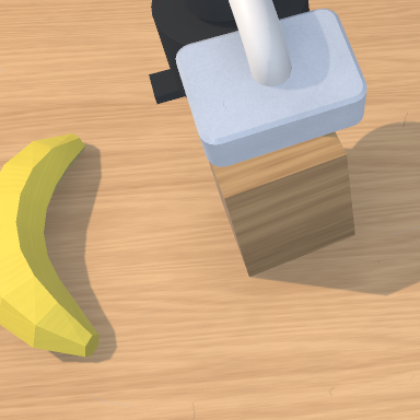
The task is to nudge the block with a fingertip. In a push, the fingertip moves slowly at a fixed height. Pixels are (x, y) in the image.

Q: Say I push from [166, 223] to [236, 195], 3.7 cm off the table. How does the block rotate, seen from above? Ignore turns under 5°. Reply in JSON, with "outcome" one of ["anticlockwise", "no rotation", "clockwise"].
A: {"outcome": "no rotation"}
